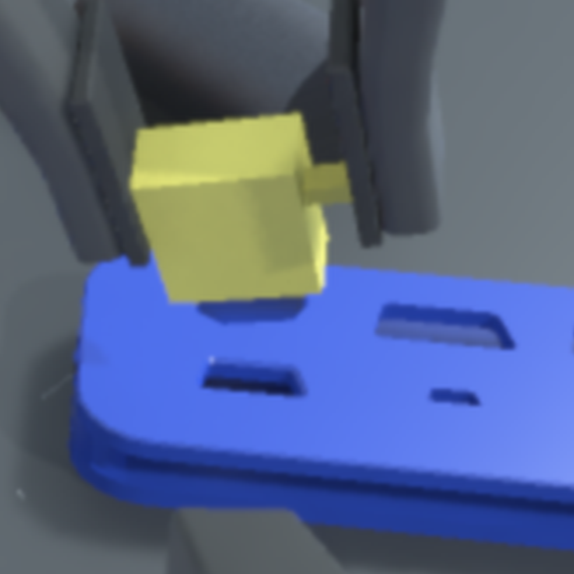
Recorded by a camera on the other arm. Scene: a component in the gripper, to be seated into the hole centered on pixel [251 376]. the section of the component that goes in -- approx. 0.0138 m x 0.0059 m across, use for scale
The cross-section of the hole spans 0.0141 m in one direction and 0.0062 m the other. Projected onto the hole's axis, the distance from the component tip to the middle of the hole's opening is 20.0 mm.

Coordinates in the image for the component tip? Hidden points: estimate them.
(259,309)
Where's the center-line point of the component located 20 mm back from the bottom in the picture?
(231,210)
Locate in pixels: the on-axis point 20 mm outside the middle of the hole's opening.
(278,256)
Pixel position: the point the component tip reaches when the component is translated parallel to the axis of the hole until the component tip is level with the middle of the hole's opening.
(233,430)
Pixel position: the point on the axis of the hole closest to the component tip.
(278,256)
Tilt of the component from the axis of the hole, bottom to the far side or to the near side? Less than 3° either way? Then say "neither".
far side
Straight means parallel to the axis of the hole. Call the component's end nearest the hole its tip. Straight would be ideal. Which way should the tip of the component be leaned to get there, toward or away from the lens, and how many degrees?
Toward the lens, 21.1°
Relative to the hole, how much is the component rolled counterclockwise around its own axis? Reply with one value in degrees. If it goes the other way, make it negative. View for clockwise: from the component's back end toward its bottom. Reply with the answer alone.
-5.5
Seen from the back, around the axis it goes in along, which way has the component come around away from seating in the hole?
Clockwise
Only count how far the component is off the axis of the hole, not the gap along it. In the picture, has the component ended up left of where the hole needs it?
Yes
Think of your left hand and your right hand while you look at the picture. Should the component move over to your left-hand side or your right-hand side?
It should move over to the right-hand side.
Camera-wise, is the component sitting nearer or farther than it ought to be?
nearer
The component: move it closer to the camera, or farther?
Farther
